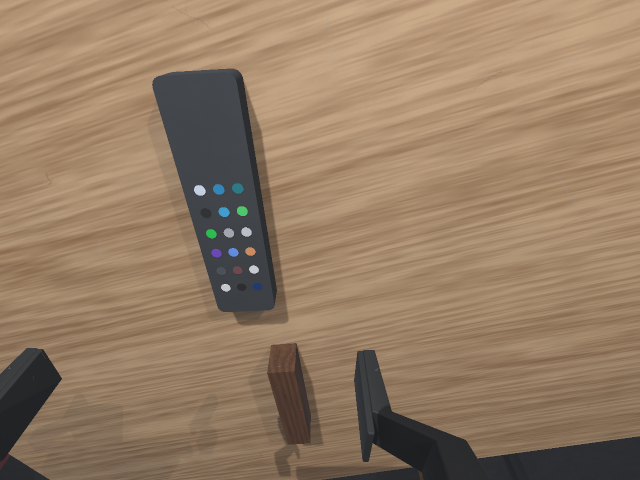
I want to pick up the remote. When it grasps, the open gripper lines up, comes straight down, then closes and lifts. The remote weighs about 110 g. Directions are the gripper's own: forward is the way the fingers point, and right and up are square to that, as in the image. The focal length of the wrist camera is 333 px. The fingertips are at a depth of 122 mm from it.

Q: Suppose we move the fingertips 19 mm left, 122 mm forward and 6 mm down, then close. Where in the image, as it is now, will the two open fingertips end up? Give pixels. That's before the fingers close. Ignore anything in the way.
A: (149, 216) and (310, 218)

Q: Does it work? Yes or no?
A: Yes
